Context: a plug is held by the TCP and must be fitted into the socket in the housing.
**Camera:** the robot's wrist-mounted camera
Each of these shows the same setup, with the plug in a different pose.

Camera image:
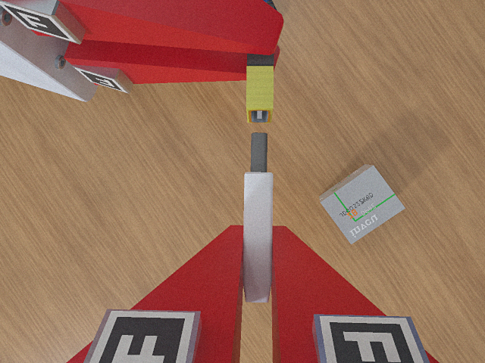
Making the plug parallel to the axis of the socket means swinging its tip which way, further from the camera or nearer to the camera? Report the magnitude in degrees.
0 deg

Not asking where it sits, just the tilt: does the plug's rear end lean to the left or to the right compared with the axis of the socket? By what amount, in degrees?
0 deg

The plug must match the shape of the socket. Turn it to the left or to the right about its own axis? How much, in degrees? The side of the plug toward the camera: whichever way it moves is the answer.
0 deg

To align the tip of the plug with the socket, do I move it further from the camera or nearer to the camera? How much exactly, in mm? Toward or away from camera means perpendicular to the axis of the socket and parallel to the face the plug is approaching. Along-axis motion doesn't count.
0.0 mm

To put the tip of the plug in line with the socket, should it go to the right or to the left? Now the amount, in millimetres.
0.0 mm

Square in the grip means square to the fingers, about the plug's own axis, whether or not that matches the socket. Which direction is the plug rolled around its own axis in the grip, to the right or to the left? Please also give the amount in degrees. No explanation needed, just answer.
0 deg
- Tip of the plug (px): [259, 137]

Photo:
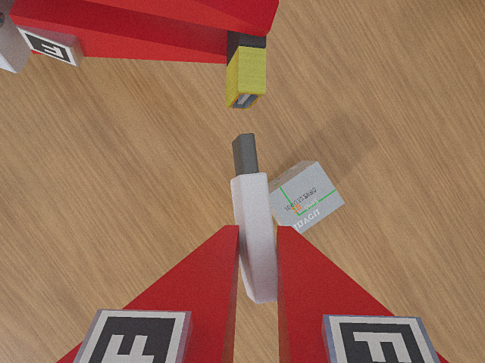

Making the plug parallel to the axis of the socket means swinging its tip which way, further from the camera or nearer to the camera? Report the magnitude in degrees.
2 deg further

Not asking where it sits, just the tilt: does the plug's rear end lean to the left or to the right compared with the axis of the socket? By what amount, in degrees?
8 deg right

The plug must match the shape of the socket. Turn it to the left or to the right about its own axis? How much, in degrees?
3 deg right

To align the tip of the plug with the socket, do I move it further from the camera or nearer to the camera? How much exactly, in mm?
6.0 mm nearer

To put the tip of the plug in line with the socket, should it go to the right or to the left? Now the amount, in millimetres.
0.4 mm right

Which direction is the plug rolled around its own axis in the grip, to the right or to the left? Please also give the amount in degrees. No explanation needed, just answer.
13 deg right
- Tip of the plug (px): [242, 137]
